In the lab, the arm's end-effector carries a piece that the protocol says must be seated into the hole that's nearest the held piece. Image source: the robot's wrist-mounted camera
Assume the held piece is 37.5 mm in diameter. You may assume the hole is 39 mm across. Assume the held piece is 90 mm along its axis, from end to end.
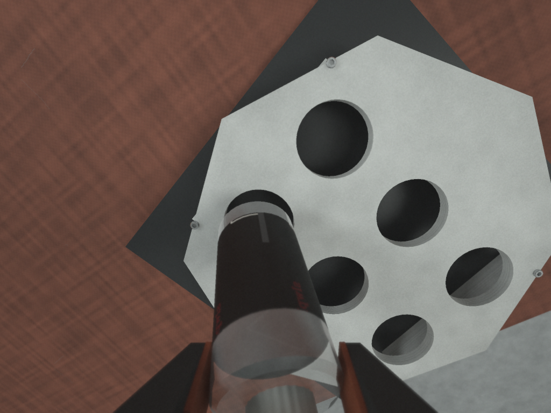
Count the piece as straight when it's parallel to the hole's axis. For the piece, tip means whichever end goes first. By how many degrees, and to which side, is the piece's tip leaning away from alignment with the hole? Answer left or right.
11 degrees, left
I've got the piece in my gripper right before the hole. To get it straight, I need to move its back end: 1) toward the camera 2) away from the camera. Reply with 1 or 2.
1
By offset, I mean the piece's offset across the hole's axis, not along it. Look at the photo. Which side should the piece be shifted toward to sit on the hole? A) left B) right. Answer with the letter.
B
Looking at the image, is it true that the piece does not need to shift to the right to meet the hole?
No
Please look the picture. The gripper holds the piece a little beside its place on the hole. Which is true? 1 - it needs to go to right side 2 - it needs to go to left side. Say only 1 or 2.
1
